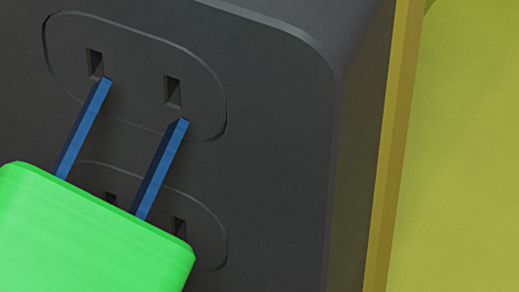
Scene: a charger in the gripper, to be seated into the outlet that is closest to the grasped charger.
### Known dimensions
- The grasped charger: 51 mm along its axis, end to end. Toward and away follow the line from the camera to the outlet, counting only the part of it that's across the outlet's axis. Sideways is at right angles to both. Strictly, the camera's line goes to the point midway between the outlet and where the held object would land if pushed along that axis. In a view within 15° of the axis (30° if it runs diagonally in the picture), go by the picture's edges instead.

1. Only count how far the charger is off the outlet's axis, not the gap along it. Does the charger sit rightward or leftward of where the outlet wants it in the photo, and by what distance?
Rightward, 2.8 mm
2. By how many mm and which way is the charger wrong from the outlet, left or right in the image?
2.8 mm right
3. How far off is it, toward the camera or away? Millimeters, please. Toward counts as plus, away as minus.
+4.2 mm
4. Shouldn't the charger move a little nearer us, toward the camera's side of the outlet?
No
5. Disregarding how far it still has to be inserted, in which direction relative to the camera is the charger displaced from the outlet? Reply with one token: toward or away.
toward
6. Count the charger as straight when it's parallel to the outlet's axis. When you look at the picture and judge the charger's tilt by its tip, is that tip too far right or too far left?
The tip is too far left.
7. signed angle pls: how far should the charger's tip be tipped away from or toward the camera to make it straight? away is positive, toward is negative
+16°
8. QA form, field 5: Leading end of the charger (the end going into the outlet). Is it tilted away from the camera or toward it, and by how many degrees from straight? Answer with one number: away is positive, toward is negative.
-16°
